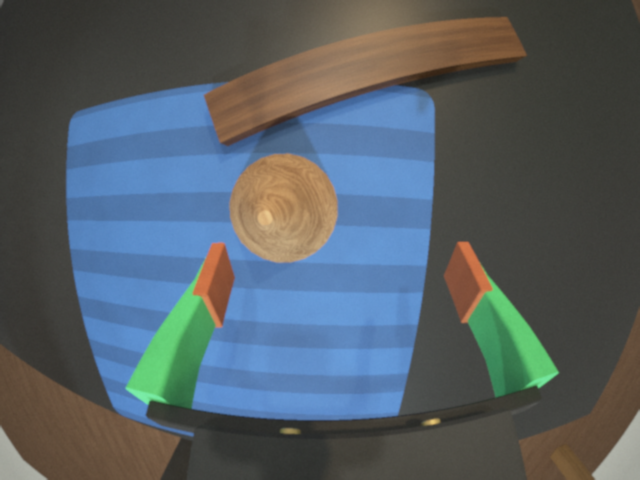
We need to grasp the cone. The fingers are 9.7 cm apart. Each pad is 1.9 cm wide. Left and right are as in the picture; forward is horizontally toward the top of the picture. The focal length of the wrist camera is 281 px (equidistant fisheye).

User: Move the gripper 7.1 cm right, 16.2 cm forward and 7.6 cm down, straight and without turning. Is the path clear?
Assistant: No

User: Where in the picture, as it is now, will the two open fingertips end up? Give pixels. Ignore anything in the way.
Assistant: (363, 20) and (477, 39)

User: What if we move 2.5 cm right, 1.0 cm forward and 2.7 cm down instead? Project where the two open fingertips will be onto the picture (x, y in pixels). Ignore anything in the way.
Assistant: (293, 229) and (469, 229)

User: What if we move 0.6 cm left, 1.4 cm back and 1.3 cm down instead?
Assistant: (228, 281) and (424, 280)

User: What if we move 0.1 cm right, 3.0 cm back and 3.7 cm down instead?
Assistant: (256, 295) and (419, 293)

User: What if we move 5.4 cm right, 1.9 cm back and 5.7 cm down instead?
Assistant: (344, 267) and (478, 263)
